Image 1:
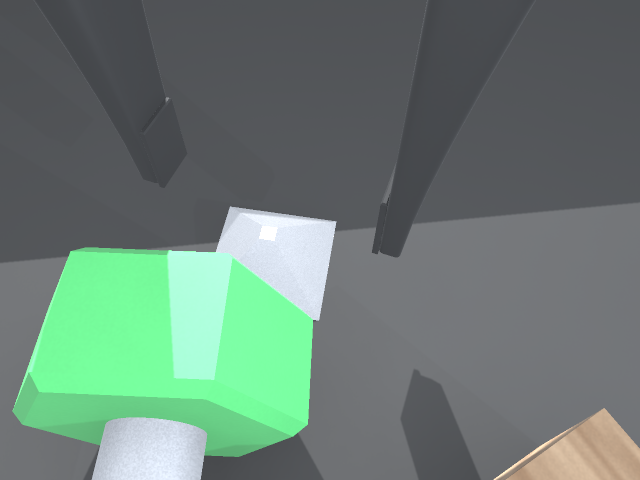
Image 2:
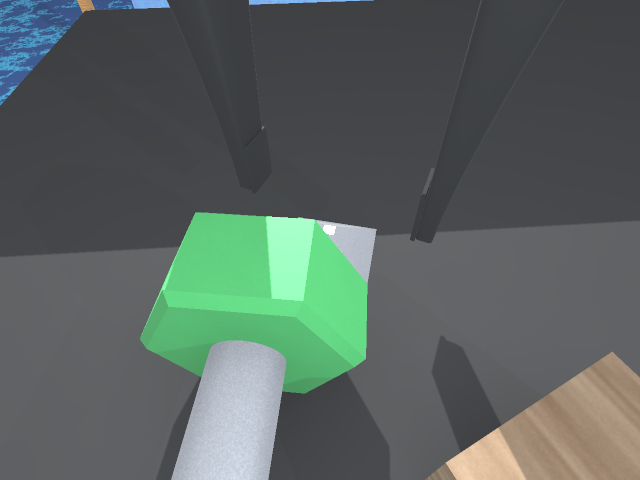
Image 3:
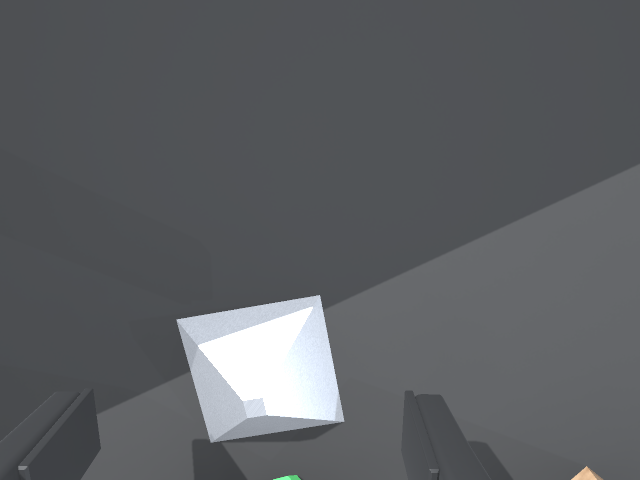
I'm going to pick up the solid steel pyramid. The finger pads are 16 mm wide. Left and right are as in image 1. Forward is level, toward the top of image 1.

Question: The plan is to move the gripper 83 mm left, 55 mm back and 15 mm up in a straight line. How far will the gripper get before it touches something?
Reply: About 34 mm
